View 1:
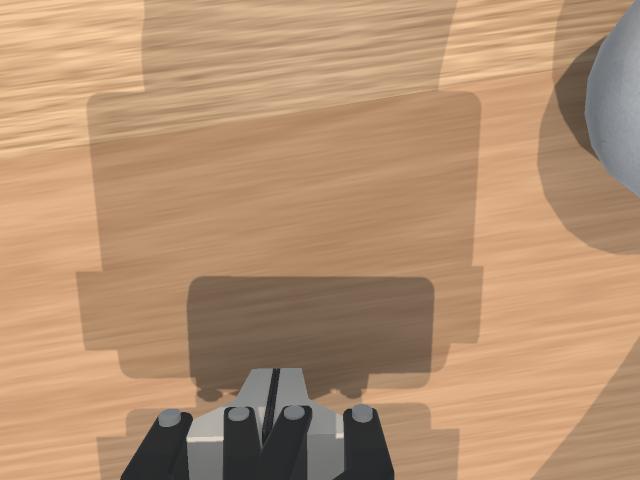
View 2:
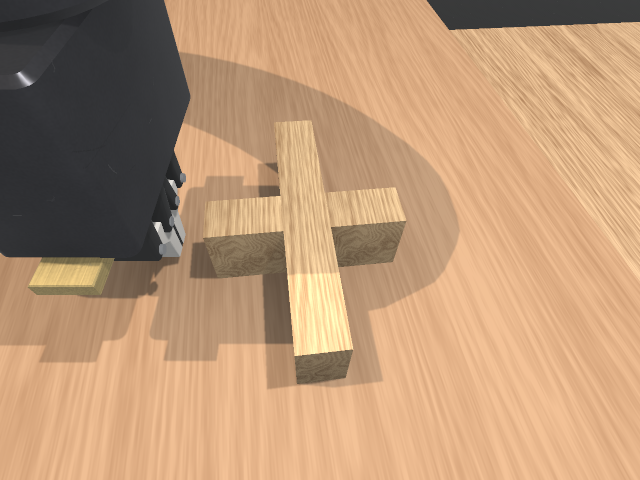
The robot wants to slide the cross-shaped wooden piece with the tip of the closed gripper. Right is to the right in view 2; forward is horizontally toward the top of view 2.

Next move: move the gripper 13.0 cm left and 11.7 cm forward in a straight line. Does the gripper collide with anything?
Yes.
